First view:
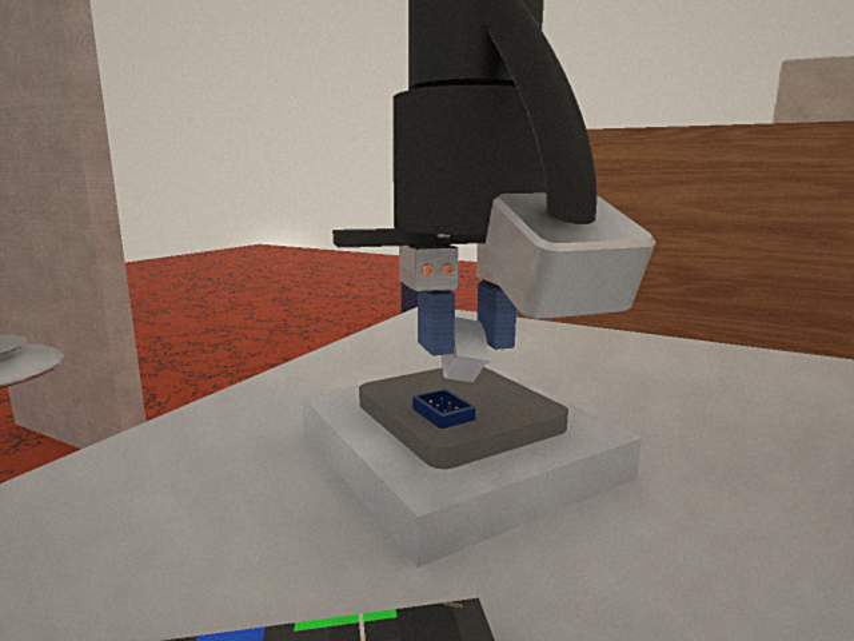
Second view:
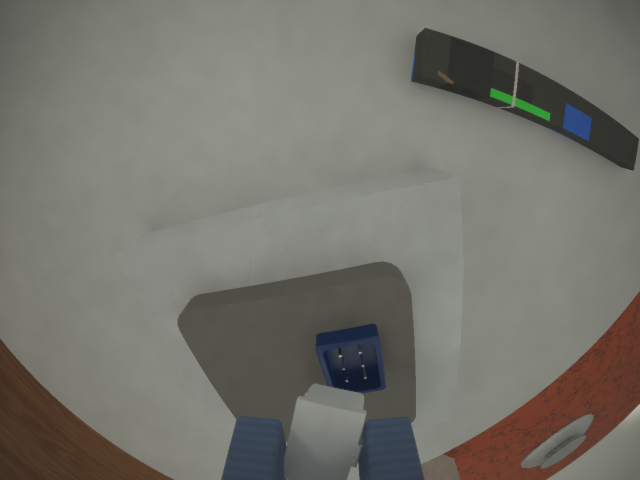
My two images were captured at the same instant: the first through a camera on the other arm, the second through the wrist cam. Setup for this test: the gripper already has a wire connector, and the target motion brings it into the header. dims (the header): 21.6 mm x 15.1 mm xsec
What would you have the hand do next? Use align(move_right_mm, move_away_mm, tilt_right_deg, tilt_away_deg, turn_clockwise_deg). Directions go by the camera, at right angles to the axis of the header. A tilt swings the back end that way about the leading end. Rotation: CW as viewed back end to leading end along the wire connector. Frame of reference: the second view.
align(7.5, -3.2, 6, 34, -21)

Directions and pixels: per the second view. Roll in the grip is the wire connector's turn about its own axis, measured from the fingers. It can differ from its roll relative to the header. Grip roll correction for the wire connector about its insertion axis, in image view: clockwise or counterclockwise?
counterclockwise
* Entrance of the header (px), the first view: (443, 401)
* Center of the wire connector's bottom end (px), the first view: (456, 362)
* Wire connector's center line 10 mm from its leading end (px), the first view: (464, 347)
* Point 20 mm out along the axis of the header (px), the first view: (444, 358)
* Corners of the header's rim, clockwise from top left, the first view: (416, 396), (444, 389), (471, 406), (442, 413)
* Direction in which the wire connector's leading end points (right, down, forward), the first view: [-0.32, 0.67, 0.67]
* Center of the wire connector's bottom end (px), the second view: (330, 421)
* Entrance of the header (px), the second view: (353, 371)
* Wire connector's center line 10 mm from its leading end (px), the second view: (324, 437)
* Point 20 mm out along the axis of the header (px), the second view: (359, 425)
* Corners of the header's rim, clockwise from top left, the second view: (321, 350), (374, 341), (381, 387), (335, 395)
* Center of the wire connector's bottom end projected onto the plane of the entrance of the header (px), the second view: (329, 379)
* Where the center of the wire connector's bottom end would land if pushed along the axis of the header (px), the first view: (455, 396)

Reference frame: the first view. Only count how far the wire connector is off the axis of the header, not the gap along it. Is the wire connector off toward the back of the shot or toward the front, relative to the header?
Toward the back

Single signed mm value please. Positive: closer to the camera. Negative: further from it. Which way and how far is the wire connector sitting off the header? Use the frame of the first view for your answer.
-6.2
